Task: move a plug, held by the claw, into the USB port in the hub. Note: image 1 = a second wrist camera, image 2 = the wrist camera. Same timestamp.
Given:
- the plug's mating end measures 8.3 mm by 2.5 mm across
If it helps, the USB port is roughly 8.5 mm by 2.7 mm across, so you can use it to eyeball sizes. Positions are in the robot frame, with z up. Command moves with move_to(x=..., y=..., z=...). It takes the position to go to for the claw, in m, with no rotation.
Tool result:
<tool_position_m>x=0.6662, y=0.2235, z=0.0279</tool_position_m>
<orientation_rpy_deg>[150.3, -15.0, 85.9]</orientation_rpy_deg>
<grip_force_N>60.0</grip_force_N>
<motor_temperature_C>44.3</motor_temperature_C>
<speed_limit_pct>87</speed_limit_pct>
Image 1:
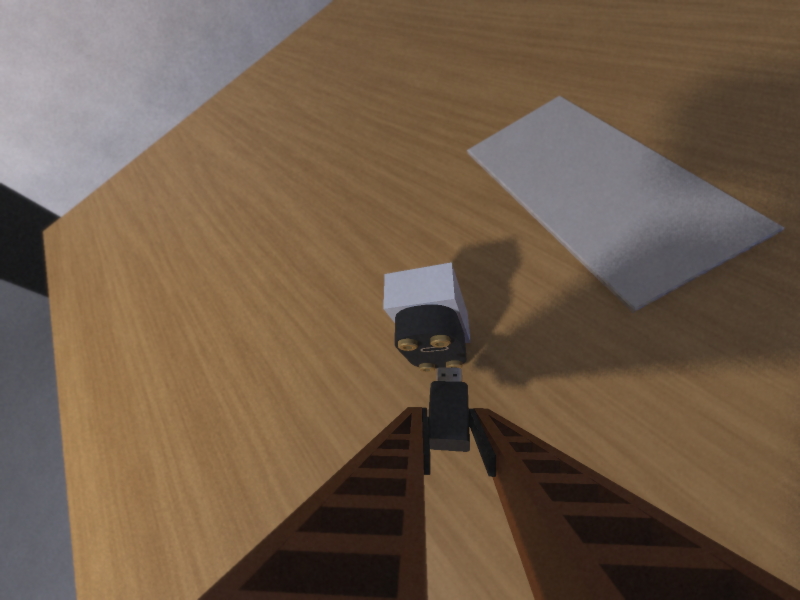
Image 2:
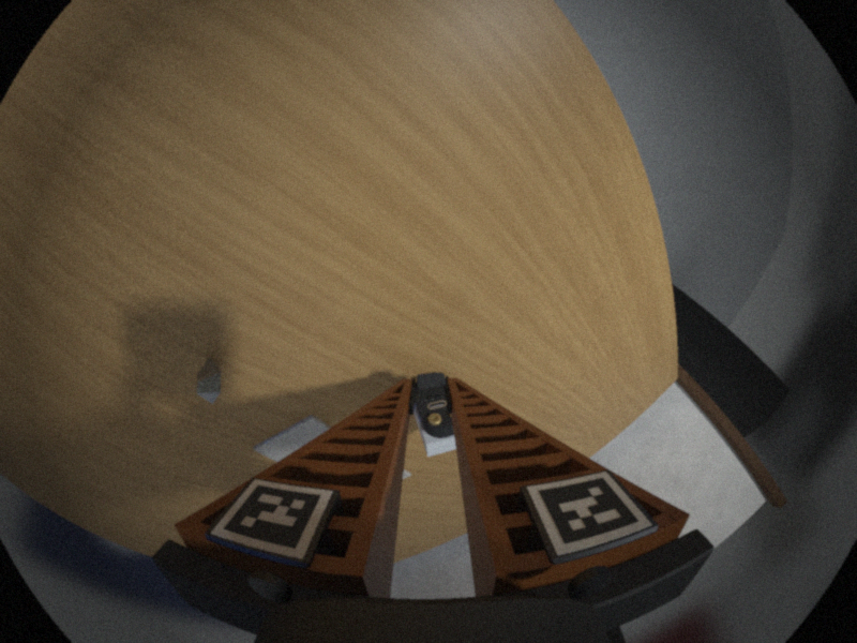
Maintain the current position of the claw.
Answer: move_to(x=0.6662, y=0.2235, z=0.0279)
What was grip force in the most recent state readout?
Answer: 60.0 N
